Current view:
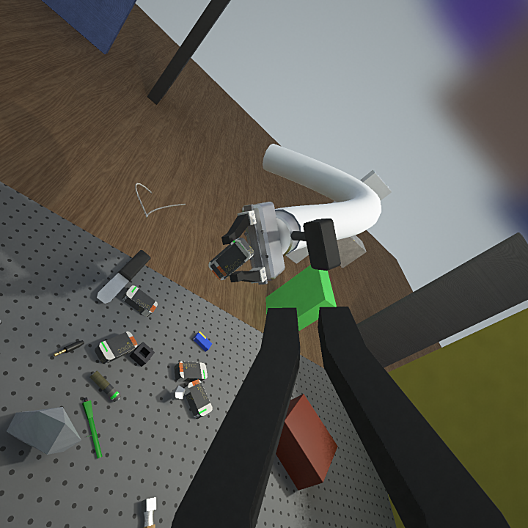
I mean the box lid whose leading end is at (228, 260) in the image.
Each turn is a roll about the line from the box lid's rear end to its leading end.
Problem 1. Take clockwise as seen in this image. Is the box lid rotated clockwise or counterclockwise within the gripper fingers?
Counterclockwise
